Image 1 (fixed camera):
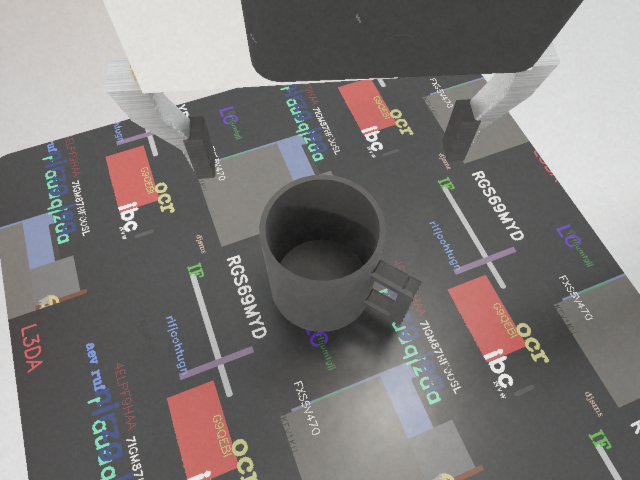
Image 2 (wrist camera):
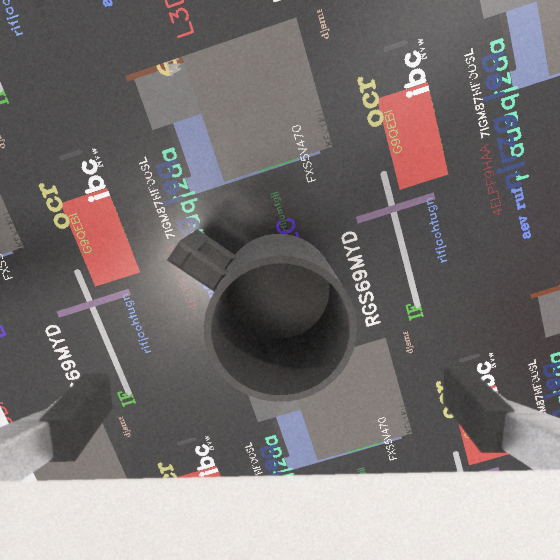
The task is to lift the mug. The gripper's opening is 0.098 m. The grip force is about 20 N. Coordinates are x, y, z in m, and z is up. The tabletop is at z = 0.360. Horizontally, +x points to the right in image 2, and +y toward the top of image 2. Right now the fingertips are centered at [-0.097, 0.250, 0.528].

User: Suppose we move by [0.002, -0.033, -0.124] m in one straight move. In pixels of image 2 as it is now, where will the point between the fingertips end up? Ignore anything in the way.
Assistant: [280, 344]

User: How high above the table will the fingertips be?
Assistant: 0.045 m

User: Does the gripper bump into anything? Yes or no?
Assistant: No

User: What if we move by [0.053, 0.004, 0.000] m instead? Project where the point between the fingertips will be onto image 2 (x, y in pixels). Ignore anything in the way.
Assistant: [455, 374]

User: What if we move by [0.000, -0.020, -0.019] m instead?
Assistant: [277, 417]

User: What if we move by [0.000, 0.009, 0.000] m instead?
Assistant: [277, 358]

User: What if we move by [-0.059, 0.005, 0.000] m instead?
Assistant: [74, 375]

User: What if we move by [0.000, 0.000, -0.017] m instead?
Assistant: [277, 364]

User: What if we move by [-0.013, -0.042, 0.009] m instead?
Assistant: [233, 531]

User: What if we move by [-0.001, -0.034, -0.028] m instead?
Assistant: [275, 438]

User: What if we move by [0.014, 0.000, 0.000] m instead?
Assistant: [324, 387]
